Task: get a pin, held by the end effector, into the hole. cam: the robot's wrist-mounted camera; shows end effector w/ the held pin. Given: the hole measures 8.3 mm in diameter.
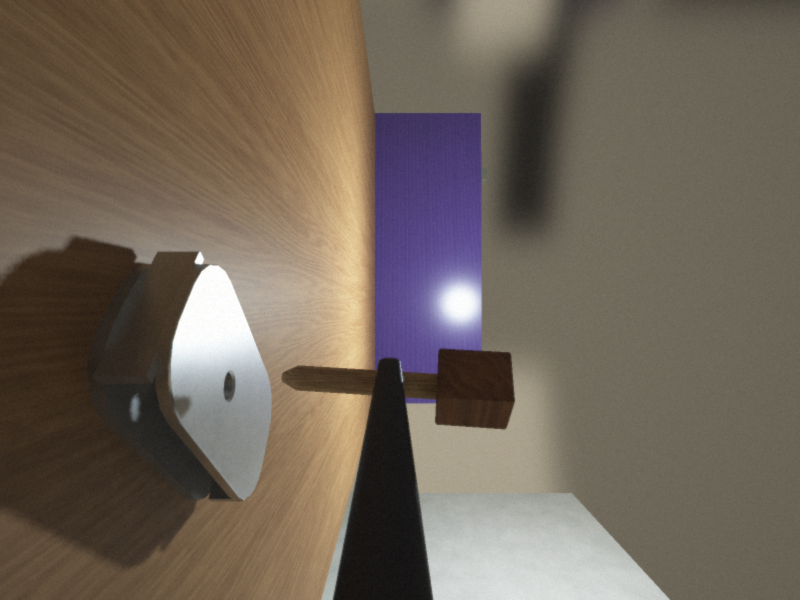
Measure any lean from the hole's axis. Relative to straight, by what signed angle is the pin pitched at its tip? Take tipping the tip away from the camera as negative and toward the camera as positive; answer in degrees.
-4°
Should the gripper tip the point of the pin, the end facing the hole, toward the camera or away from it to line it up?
Toward the camera
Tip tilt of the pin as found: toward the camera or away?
As found, the tip is tilted 4° away from the camera.
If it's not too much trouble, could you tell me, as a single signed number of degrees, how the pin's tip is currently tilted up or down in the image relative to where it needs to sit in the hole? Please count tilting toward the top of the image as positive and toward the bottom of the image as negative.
+4°
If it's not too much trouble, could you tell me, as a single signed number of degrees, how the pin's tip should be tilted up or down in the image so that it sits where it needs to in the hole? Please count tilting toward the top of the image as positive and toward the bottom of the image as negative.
-4°
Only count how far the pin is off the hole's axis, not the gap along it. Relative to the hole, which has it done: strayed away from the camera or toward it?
away
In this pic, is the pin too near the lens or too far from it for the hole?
Too far
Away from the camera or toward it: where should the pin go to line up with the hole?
Toward it
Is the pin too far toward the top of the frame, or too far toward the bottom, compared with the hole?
Too far toward the top
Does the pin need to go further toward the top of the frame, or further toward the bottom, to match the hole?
Further toward the bottom
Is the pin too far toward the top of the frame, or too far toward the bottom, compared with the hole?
Too far toward the top
